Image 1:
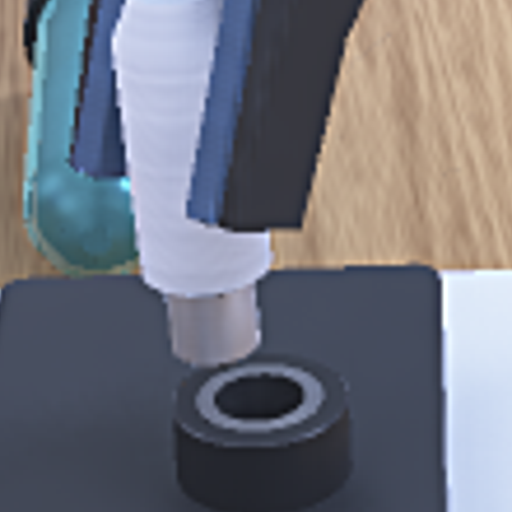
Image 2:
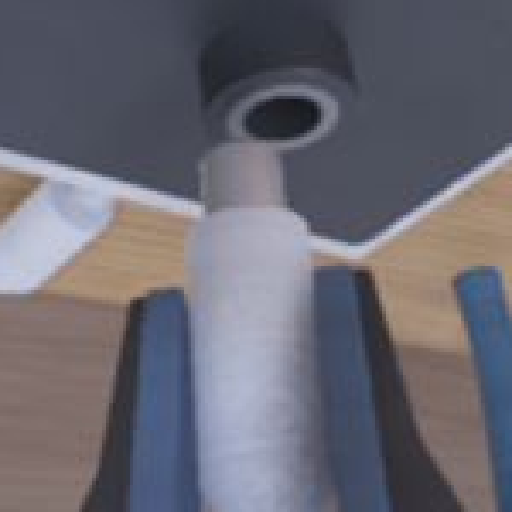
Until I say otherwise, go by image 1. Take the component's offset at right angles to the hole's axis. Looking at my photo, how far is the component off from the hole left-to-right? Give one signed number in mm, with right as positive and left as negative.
-5.3 mm
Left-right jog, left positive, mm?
-5.3 mm
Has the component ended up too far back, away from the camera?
Yes
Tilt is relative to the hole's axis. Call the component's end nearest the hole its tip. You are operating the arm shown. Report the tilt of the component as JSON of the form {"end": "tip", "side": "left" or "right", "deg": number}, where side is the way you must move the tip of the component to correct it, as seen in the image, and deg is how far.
{"end": "tip", "side": "left", "deg": 2}
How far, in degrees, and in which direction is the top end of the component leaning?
2° to the left
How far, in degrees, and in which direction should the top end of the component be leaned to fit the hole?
2° to the right
